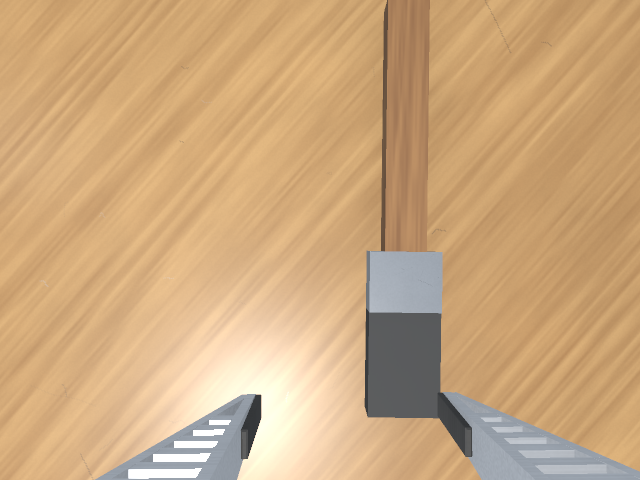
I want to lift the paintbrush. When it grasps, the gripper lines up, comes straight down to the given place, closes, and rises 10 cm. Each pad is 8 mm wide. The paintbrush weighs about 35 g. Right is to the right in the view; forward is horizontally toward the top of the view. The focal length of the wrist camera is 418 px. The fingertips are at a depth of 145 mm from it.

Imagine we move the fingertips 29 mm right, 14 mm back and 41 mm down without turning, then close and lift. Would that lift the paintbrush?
Yes.

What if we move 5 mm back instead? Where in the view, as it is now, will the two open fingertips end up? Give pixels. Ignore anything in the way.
(261, 419) and (437, 418)
